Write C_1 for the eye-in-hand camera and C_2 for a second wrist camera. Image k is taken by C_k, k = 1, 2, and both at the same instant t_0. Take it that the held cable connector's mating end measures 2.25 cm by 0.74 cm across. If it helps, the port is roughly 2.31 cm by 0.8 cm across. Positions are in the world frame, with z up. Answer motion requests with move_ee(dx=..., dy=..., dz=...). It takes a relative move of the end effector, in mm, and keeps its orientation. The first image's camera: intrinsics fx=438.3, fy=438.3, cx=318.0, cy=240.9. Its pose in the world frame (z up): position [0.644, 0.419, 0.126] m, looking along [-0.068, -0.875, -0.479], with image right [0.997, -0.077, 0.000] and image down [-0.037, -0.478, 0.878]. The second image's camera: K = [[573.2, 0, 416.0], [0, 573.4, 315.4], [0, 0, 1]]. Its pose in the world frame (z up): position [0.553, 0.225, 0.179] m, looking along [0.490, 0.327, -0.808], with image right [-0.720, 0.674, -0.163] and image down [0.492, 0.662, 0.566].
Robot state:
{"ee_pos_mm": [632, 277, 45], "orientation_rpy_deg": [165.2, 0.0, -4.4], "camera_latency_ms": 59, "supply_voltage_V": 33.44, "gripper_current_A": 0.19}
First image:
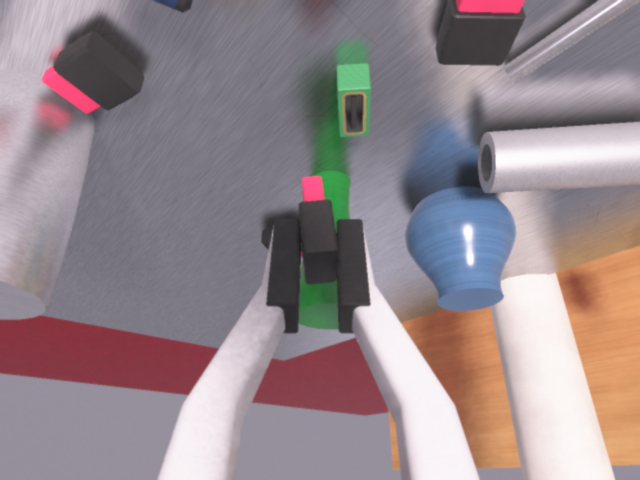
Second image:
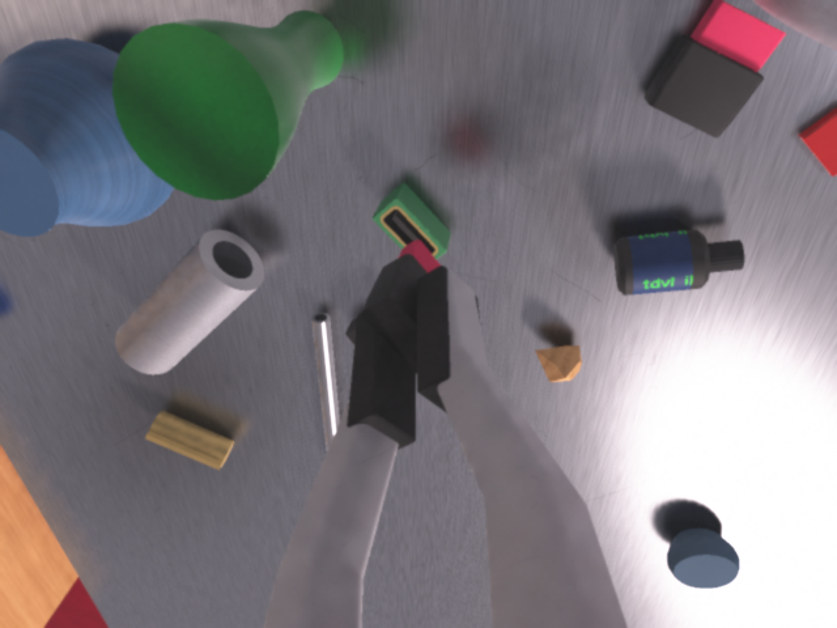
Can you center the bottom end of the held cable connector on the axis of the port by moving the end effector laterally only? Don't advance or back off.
move_ee(dx=18, dy=-2, dz=0)
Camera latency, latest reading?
59 ms
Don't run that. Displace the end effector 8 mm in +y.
move_ee(dx=0, dy=8, dz=0)
